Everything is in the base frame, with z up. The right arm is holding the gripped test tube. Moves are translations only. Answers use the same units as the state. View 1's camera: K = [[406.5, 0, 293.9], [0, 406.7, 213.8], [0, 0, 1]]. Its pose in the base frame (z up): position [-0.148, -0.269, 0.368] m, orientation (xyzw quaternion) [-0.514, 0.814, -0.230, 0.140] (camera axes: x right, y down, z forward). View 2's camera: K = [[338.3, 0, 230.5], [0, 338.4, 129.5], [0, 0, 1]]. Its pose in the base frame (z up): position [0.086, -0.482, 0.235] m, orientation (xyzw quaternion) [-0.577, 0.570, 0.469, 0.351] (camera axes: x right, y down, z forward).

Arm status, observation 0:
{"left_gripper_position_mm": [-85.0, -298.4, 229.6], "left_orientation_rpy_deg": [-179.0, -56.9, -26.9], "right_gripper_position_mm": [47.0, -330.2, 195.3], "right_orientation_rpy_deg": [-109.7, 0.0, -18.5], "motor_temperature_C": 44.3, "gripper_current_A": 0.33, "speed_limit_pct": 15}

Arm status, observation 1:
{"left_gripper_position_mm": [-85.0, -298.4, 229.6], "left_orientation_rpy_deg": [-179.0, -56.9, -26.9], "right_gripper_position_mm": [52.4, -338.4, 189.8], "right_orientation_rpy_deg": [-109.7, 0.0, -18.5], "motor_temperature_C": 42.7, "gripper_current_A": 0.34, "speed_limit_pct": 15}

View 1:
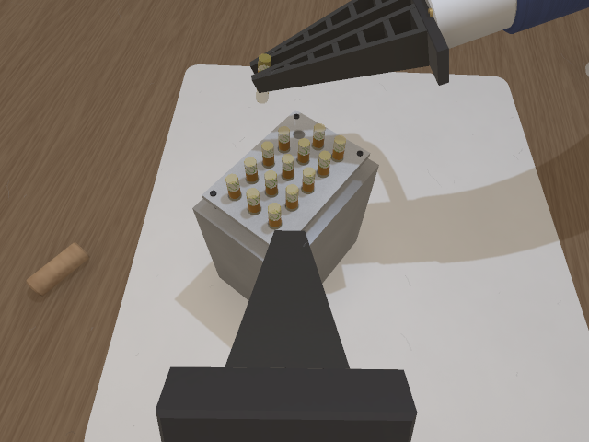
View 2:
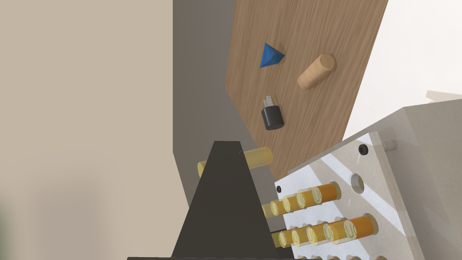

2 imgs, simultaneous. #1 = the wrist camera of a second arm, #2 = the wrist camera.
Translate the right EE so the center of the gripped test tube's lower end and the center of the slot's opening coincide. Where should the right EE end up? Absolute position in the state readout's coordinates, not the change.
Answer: [38.6, -360.5, 159.2]

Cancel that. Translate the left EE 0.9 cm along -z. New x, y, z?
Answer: [-85.0, -298.4, 220.6]
